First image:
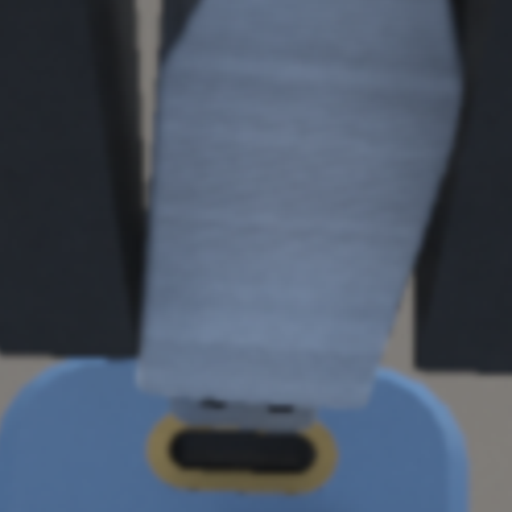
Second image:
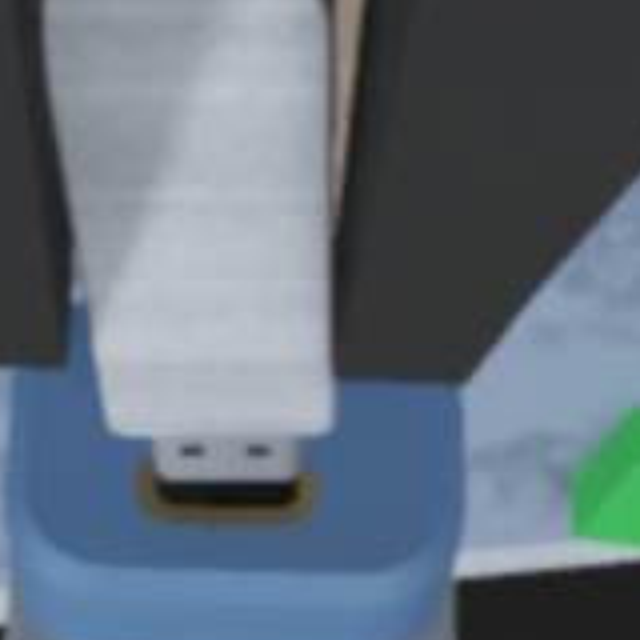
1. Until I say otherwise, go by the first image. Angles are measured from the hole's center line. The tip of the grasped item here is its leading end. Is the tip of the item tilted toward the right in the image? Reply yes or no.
no
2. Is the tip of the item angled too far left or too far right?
Too far left
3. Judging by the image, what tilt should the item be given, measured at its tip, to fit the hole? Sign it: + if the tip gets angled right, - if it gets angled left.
4°
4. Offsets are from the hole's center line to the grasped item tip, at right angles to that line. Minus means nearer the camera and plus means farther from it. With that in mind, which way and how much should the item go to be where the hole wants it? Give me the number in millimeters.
-0.6 mm
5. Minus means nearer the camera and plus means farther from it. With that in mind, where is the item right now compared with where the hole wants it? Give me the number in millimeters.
+0.6 mm
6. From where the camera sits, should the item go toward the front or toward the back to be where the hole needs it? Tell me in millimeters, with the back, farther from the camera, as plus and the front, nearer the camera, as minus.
-0.6 mm
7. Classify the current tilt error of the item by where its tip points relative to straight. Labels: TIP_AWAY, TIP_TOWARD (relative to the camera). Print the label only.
TIP_AWAY
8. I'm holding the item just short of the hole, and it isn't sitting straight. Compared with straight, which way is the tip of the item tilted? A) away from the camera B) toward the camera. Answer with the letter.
A
